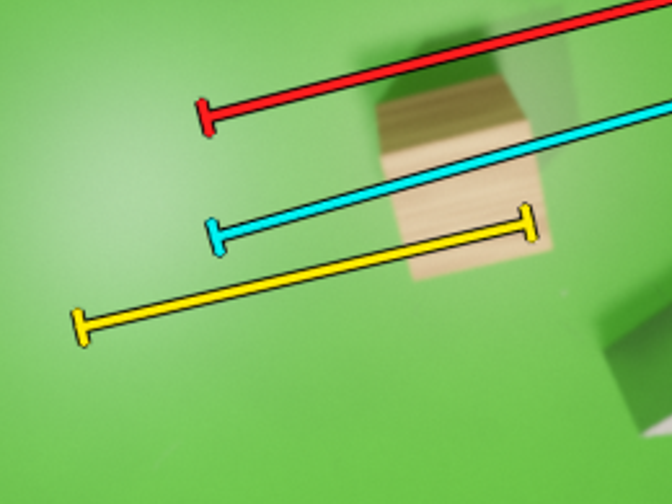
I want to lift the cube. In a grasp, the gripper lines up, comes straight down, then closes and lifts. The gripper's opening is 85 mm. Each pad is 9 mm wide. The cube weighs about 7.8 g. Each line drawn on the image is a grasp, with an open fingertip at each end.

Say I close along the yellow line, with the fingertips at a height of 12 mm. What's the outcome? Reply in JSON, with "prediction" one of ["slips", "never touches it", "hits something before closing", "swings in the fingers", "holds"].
{"prediction": "hits something before closing"}
